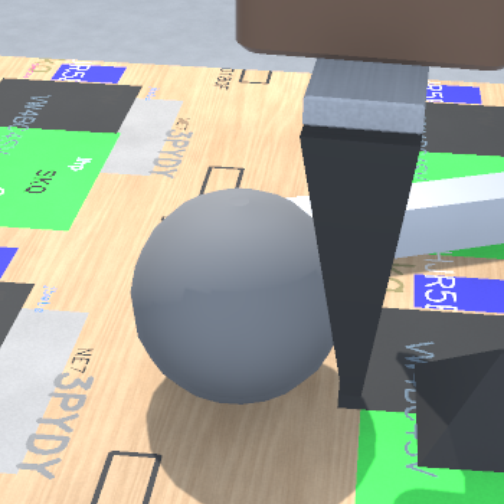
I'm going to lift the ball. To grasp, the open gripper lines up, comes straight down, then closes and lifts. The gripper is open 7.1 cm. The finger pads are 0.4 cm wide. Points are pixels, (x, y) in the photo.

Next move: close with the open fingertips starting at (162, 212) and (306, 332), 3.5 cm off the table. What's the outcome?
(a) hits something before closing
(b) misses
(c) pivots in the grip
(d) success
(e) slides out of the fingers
d
